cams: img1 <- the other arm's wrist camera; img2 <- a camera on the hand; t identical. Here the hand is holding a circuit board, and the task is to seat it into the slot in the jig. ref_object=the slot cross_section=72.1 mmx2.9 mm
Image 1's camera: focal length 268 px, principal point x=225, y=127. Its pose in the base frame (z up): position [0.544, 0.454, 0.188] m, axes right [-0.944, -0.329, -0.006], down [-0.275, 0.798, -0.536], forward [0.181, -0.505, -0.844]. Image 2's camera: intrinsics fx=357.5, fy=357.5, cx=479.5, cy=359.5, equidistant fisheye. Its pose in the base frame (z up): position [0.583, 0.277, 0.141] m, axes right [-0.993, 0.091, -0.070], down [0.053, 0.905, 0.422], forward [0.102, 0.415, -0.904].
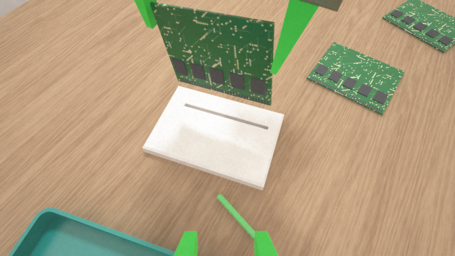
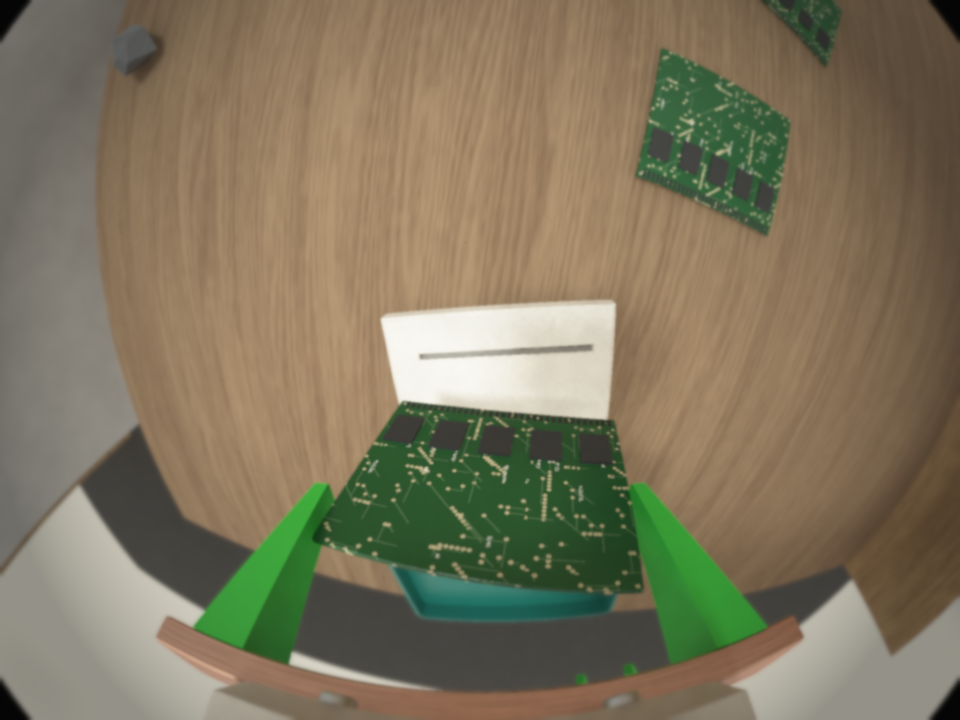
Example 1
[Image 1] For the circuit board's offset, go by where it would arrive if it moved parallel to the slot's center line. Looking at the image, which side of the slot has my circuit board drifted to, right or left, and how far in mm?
Left, 2 mm
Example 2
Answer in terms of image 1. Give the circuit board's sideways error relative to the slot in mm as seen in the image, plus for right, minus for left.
-2 mm
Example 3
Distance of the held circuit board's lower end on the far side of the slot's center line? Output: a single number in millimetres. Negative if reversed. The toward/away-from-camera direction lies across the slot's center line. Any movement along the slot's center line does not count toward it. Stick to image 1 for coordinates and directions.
-5
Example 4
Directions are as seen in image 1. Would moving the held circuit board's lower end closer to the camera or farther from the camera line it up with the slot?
Farther
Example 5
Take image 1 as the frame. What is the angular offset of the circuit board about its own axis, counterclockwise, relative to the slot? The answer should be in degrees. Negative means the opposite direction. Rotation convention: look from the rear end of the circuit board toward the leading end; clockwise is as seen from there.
-5.2
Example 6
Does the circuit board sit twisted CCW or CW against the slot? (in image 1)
It sits twisted 5.2° CW.
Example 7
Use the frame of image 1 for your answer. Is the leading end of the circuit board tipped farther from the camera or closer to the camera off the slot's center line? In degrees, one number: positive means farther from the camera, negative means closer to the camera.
-2.2
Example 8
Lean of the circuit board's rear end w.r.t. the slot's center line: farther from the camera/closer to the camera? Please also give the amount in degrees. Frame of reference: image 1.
2.2° farther
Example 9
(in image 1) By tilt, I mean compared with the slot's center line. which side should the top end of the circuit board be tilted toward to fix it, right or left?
right
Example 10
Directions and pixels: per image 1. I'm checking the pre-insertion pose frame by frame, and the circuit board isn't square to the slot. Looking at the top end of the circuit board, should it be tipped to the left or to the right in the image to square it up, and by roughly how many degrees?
To the right, about 6.1°
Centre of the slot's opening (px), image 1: x=225, y=115
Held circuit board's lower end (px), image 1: x=222, y=92
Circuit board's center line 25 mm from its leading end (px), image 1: x=216, y=64
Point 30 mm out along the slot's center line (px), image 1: x=224, y=91
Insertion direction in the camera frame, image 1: [0.01, 0.54, 0.84]
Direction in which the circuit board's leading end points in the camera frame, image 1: [0.11, 0.56, 0.82]
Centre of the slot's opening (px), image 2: x=505, y=352
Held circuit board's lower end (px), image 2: x=505, y=413
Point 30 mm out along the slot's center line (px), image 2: x=504, y=389
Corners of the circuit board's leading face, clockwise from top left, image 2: x=406, y=400, x=610, y=419, x=609, y=423, x=407, y=404
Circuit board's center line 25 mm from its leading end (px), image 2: x=494, y=464
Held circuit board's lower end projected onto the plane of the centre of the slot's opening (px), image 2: x=506, y=364
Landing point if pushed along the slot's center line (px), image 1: x=222, y=120
